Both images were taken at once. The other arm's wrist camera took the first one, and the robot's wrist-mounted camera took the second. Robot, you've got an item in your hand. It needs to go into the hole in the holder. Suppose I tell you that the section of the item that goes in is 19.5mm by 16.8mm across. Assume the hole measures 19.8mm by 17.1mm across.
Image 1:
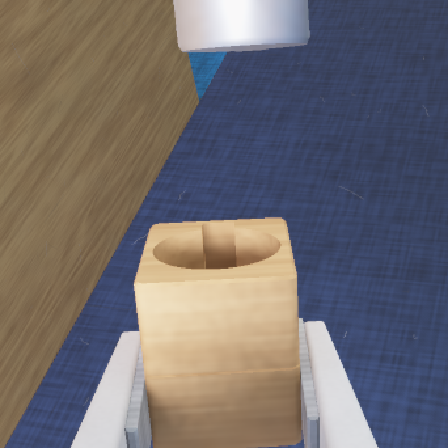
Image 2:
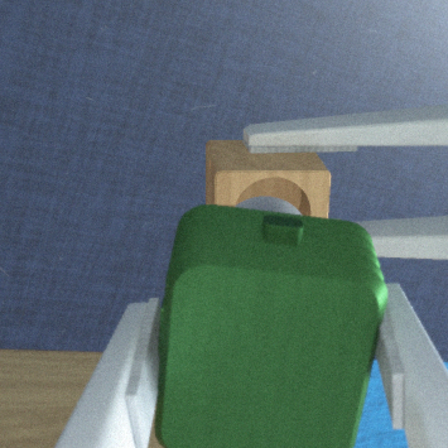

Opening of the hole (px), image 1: [217, 247]
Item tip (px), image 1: [244, 48]
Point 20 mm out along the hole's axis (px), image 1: [205, 93]
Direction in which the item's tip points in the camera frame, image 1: [0.06, 0.96, 0.29]
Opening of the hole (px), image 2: [272, 214]
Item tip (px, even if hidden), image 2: [264, 236]
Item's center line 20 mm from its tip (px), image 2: [265, 285]
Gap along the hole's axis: 24.6 mm
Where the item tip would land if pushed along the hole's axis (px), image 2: [247, 192]
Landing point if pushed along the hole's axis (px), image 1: [254, 232]
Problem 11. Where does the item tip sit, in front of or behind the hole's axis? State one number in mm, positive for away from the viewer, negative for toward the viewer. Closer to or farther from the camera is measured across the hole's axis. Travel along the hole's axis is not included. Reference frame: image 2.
-6.9
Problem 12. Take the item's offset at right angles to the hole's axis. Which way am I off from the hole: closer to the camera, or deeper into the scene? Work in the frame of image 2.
Closer to the camera.
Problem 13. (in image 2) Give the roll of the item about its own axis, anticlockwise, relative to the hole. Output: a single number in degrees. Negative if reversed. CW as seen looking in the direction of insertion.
-5
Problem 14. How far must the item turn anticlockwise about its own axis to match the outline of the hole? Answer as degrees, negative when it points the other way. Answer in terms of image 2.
5
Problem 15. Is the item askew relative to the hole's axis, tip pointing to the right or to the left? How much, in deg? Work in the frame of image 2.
8° right
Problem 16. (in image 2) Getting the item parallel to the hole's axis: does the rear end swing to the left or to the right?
Right
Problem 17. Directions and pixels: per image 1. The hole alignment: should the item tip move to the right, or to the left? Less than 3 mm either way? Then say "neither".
Left
